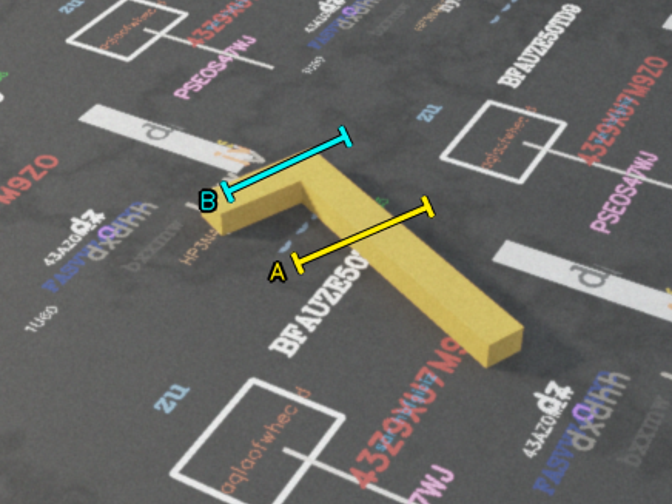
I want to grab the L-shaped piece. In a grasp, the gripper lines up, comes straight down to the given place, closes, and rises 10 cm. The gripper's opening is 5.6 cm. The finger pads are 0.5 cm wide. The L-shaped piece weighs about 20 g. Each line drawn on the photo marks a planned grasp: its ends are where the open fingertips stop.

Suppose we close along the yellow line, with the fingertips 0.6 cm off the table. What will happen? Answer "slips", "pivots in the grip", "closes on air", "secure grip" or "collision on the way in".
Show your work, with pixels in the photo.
Open fingertips: (297, 263) and (427, 206)
Way in: clear.
The fingers overlap it by 0.4 cm from their tips.
Width at the pads: 1.4 cm
Once gripped, the pads press on it head-on.
Weight: about 20 g
Center of mass: (359, 237), 0.5 cm horizontally from the middle of where it's gripped
The pads can hold that.
Answer: secure grip
